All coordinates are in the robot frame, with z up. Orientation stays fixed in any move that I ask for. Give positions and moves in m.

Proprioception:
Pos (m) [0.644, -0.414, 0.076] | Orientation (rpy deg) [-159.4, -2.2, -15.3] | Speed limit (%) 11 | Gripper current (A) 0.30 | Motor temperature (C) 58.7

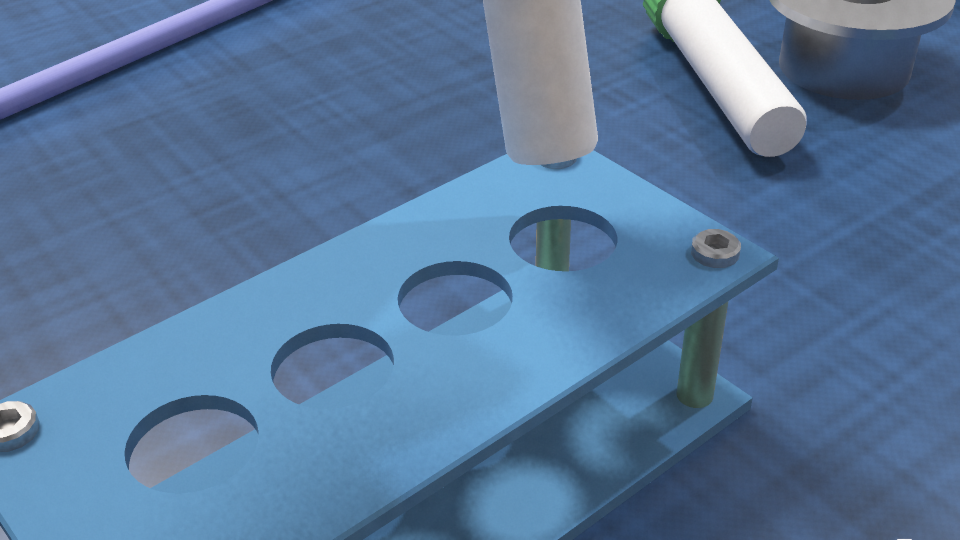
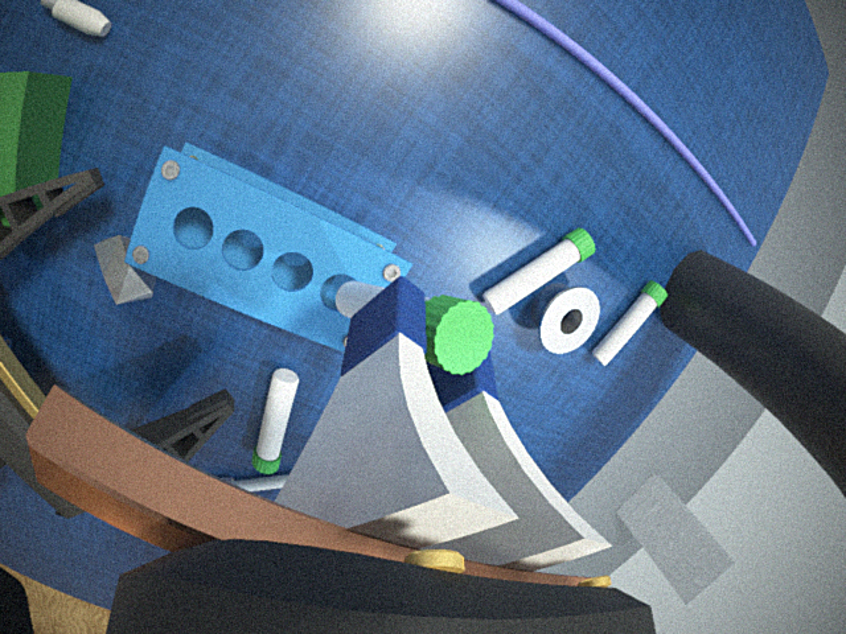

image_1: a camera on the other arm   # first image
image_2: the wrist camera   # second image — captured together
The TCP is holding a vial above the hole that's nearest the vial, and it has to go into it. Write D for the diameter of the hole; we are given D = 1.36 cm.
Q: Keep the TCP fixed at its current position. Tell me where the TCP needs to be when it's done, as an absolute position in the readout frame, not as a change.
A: [0.644, -0.414, 0.076]
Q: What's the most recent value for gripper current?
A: 0.30 A
